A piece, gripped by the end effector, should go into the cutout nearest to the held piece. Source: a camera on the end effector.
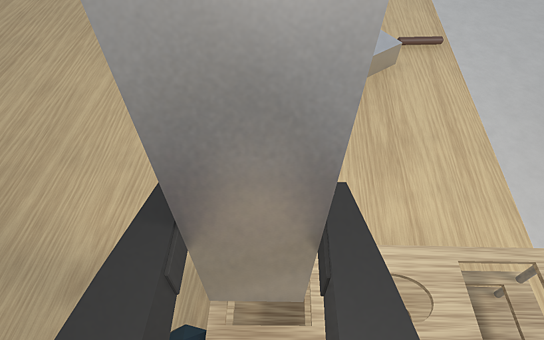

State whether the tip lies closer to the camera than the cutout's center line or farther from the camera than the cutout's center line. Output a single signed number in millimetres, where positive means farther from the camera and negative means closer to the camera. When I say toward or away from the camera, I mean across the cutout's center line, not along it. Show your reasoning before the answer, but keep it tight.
Tip at (258, 273), cutout at (269, 297)
Gap along the axis ≈ 18.9 mm
Pushed straight in, it lands at (259, 289)
Its miss has a component of 9.2 px farther from the camera
Scale that way ≈ 1.97 px/mm
Offset = 9.2 / 1.97 = 4.7 mm
=> 4.7
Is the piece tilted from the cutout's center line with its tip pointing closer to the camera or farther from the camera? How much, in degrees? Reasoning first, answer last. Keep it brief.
If it were straight, the piece would be seen about 24° from end-on
It's seen about 22° from end-on
Its top leans 24 - 22 = 2° closer to the camera, so its tip points farther from the camera
=> farther, 2°
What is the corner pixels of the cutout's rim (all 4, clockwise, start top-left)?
(230, 271), (309, 273), (311, 325), (224, 325)
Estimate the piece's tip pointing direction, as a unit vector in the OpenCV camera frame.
[-0.06, 0.56, 0.82]
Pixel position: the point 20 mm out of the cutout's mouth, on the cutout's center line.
(269, 281)
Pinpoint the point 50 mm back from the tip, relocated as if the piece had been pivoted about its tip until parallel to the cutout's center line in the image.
(254, 211)
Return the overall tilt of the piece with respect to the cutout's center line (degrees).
2°
